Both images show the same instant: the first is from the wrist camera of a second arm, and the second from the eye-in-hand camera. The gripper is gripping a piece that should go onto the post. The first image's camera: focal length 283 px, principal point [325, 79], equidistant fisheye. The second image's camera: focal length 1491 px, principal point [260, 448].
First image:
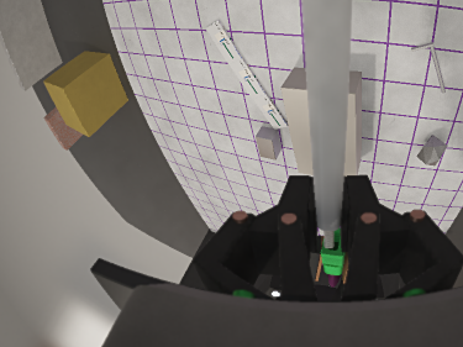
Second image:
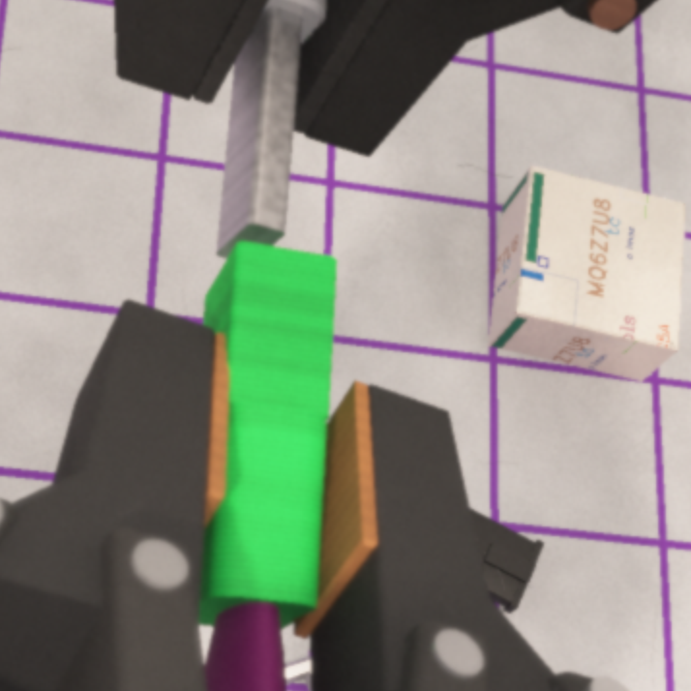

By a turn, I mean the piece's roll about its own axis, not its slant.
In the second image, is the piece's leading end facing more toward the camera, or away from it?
Away

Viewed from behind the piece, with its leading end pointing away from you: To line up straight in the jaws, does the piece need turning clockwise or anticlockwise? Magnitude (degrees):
Clockwise, 6.3°
